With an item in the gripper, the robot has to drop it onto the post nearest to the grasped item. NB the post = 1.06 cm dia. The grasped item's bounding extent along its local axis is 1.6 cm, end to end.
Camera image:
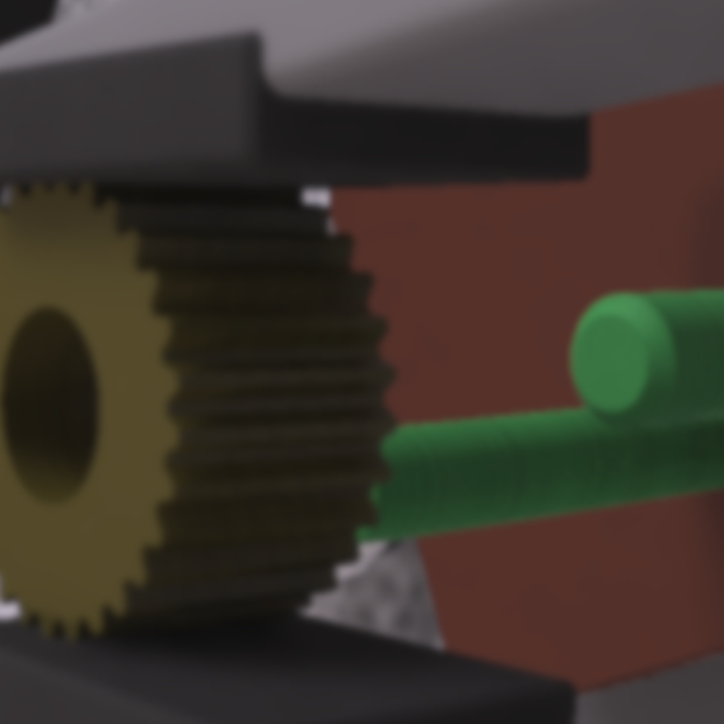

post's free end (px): (610, 362)
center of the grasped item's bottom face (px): (256, 397)
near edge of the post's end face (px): (647, 359)
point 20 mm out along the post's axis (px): (432, 376)
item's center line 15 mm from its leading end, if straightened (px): (66, 411)
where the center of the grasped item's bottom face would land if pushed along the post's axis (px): (620, 369)
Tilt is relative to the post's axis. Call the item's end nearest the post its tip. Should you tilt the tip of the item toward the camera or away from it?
away
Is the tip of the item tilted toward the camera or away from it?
toward
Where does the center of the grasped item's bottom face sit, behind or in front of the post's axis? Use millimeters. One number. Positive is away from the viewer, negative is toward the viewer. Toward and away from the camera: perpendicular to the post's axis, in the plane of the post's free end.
-1.0
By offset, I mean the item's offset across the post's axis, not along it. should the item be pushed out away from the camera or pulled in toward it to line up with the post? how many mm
pushed out away from the camera, 1.0 mm
